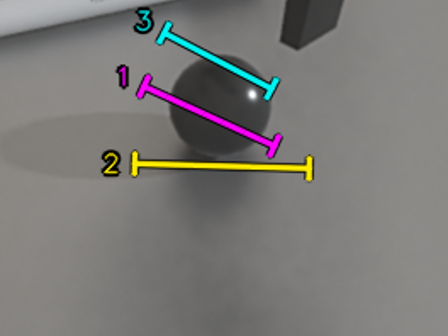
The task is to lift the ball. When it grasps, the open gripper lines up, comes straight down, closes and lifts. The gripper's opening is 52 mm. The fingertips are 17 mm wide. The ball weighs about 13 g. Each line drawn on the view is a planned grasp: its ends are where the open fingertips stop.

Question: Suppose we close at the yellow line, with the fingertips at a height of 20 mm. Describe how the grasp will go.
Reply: The fingers miss it, and close on air.
